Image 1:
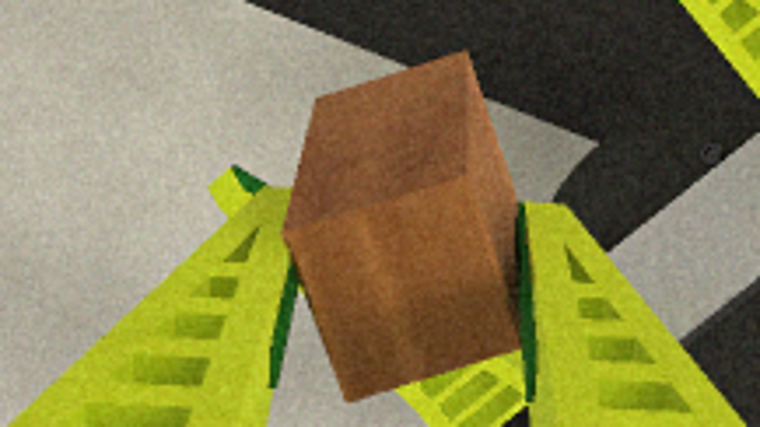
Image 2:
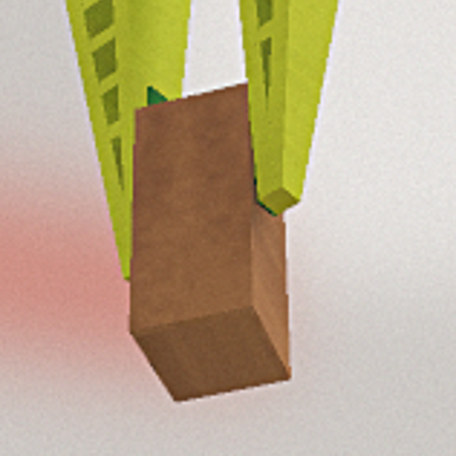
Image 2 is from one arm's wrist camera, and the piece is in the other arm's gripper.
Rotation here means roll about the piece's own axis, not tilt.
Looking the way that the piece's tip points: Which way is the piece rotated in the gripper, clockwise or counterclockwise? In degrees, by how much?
22 deg counterclockwise
